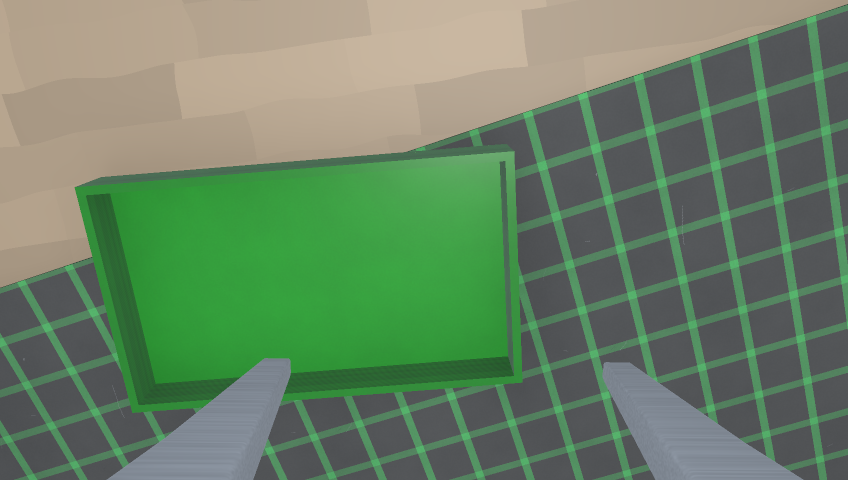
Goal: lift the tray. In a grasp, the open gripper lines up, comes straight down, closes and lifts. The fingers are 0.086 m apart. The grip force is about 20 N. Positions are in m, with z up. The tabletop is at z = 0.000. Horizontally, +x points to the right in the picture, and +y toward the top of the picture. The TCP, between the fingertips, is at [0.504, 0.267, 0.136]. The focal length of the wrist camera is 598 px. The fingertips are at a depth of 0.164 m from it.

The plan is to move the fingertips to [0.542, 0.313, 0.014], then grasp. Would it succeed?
No
